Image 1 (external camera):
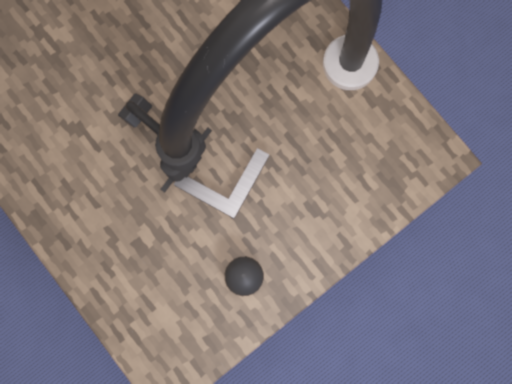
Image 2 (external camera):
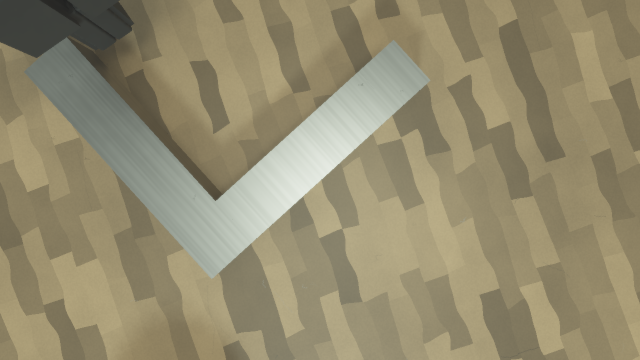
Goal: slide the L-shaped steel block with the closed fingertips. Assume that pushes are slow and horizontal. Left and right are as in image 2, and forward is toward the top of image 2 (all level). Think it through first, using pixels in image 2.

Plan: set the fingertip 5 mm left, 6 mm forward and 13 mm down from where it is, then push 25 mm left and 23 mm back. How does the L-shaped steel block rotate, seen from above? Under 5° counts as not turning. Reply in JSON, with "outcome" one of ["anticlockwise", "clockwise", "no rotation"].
Center of mass: [229, 151]
Path: [110, 20] to [48, 76]
Looking along the push, its line passes 72 mm right of the center of mass.
Pushing on the right turns it counterclockwise.
Answer: {"outcome": "anticlockwise"}
